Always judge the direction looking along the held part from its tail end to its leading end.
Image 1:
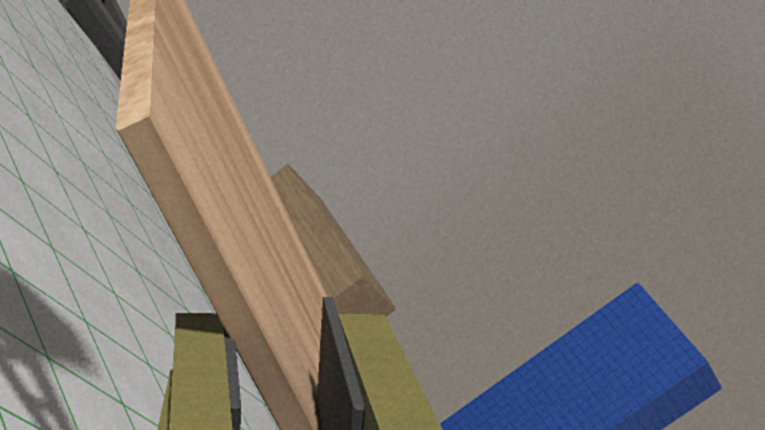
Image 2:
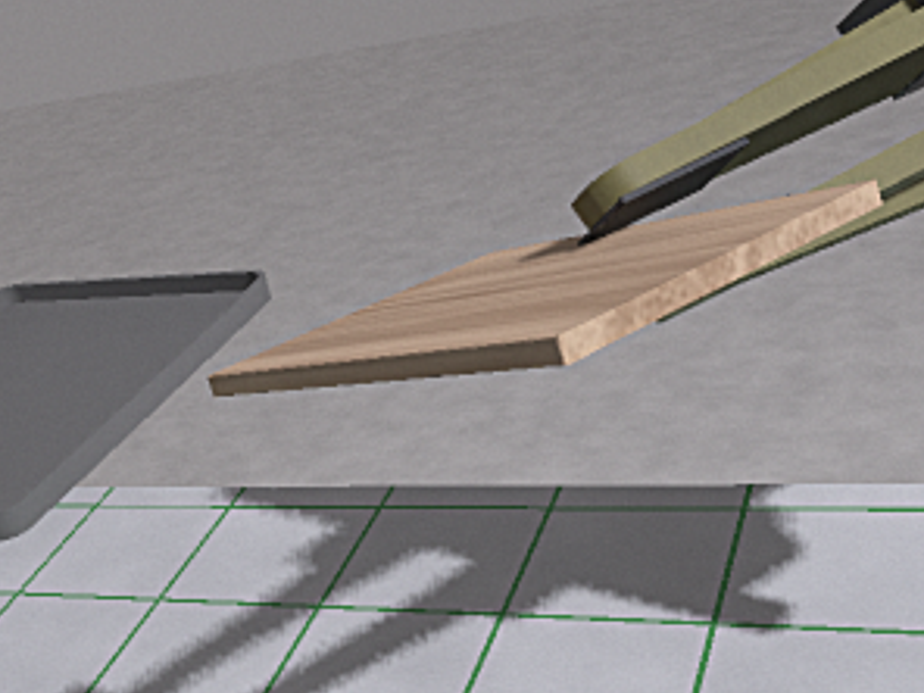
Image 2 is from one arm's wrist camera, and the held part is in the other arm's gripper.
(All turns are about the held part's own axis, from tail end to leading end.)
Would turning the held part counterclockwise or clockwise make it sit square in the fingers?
clockwise
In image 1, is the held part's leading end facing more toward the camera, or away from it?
away
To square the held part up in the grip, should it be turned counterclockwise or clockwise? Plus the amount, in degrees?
clockwise, 26°
